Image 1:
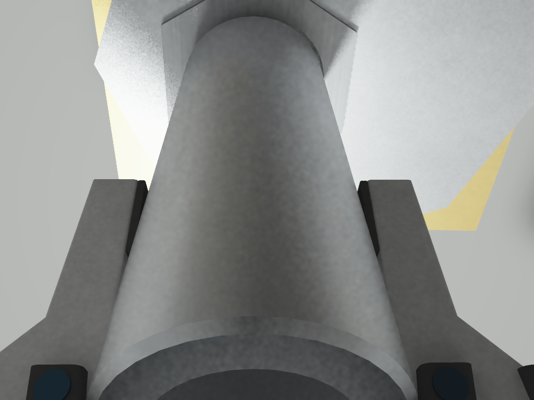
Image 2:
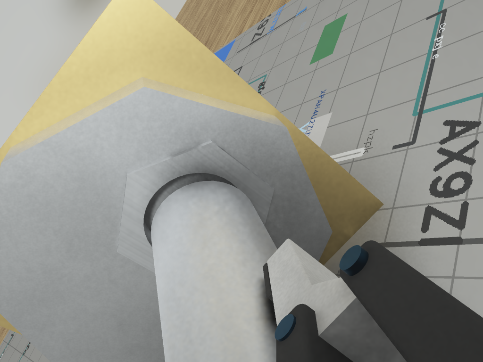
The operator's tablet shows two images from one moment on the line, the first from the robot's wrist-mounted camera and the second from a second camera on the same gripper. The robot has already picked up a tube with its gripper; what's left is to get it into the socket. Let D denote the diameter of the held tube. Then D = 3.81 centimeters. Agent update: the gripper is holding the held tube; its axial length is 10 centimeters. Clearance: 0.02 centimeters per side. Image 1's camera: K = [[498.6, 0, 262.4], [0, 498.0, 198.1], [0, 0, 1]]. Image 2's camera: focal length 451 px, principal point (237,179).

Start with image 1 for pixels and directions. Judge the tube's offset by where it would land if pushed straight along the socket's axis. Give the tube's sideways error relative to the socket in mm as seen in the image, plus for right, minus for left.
-1.2 mm
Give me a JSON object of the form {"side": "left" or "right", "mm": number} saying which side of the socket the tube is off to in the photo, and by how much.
{"side": "left", "mm": 1.2}
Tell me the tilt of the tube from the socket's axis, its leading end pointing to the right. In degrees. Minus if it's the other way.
0
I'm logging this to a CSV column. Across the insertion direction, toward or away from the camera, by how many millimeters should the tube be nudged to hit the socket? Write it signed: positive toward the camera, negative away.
-1.7
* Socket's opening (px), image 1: (257,82)
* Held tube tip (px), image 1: (253,86)
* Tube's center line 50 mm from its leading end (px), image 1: (253,189)
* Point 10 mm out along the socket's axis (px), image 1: (257,97)
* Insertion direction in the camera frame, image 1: [-0.01, -0.58, 0.81]
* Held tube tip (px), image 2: (205,229)
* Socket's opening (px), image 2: (196,220)
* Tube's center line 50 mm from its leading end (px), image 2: (237,329)
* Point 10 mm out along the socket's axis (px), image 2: (201,234)
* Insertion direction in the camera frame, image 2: [-0.23, -0.42, 0.88]
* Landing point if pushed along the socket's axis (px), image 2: (202,220)
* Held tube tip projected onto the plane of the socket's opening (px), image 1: (253,77)
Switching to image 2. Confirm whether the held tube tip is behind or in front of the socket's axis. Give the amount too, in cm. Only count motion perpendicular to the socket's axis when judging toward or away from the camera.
Behind, 0.06 cm
